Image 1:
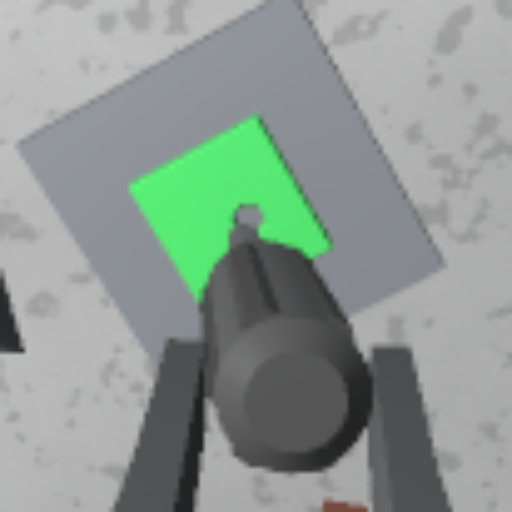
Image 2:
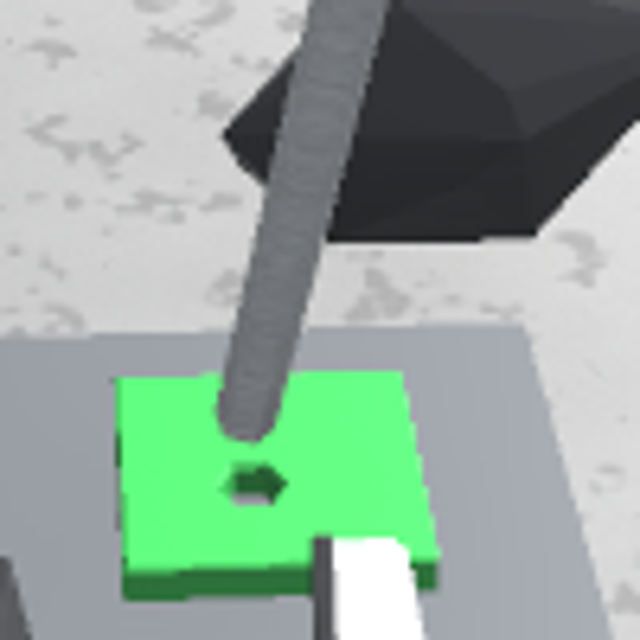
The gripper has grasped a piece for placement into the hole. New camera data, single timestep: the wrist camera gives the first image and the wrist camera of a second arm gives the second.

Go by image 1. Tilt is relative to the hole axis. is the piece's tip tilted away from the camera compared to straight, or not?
yes

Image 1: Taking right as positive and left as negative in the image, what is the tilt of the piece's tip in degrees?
-3°

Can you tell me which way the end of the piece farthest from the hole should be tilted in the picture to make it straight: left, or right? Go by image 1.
Left

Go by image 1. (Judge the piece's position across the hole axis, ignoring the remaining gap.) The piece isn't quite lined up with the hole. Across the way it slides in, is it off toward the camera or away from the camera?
away

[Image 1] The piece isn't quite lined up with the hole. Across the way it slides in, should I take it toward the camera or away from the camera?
toward
